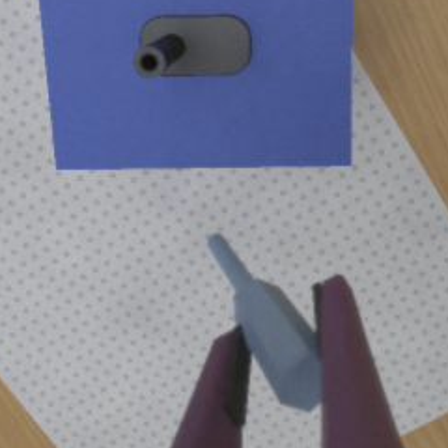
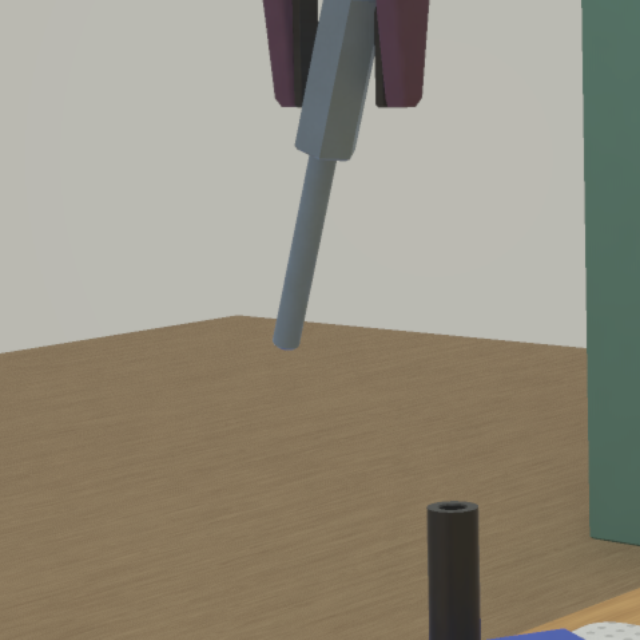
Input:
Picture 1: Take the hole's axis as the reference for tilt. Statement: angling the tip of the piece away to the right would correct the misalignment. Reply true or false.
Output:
true
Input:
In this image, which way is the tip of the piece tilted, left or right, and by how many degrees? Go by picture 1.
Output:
Left, 20 degrees
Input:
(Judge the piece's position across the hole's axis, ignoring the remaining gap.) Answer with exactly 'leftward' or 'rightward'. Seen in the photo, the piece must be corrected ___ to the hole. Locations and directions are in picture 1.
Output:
leftward
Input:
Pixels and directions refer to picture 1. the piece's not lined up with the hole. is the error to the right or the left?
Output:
to the right
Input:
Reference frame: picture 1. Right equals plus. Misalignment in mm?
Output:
20.5 mm
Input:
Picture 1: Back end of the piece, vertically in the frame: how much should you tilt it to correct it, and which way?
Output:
5°, down
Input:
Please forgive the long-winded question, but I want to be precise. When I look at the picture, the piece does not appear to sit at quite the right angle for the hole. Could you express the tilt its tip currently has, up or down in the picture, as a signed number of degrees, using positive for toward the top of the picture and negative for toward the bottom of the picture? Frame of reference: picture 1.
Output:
-5°
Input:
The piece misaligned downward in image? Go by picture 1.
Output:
Yes
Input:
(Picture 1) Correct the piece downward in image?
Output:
No
